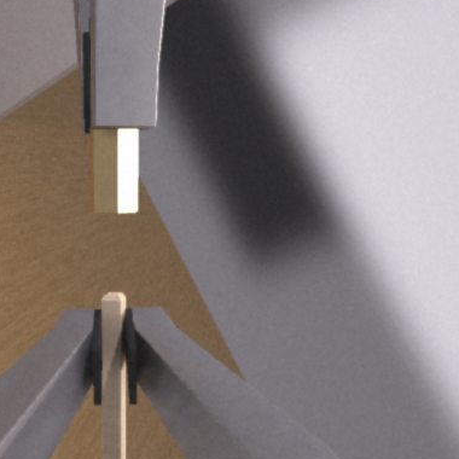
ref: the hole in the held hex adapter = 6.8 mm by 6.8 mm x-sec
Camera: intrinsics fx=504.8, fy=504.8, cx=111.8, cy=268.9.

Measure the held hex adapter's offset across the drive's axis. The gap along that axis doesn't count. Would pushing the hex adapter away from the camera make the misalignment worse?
Yes

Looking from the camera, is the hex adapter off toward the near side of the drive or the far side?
Far side

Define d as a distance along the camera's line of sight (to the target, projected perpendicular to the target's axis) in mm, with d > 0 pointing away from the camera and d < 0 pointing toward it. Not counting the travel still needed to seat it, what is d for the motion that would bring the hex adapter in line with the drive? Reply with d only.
-7.2
